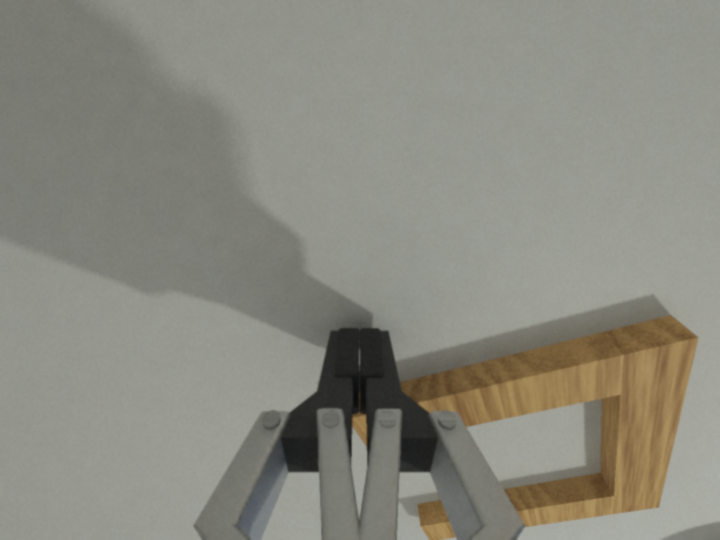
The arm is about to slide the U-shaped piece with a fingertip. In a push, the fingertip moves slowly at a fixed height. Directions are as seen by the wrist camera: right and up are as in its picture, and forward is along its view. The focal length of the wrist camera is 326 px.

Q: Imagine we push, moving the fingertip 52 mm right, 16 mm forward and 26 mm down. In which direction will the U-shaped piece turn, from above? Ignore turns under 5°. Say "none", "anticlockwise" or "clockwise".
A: none
